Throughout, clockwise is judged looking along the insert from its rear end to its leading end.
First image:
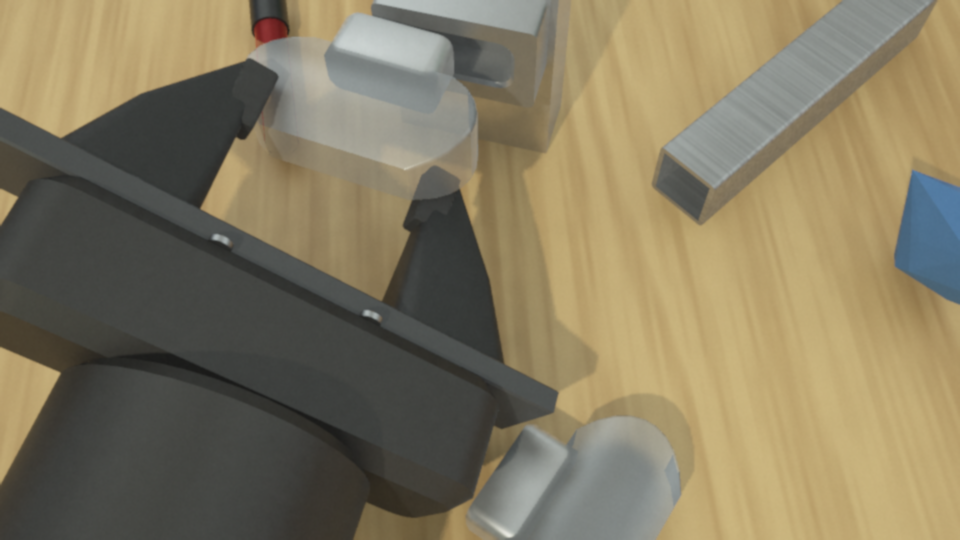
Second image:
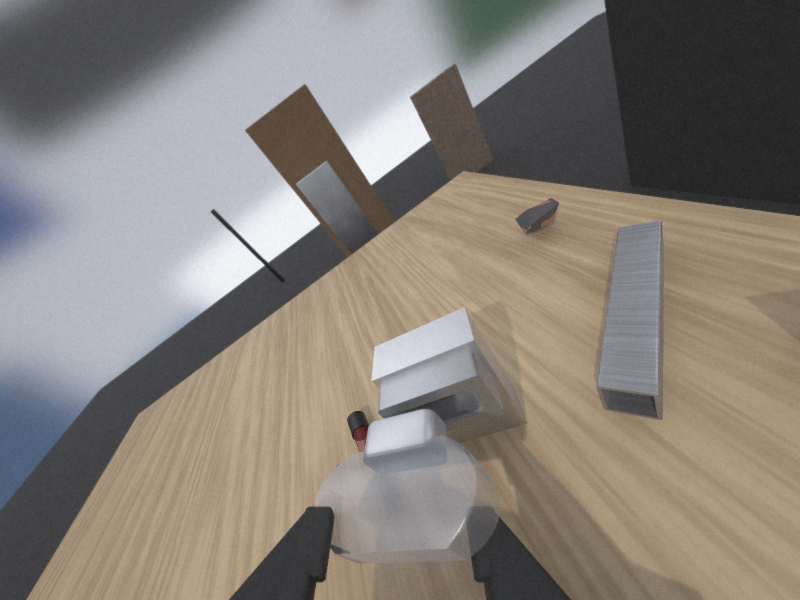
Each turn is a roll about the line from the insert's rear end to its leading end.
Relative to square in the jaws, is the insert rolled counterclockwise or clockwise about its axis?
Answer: counterclockwise
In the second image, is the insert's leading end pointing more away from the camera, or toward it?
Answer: away
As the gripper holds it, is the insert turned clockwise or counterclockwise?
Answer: counterclockwise
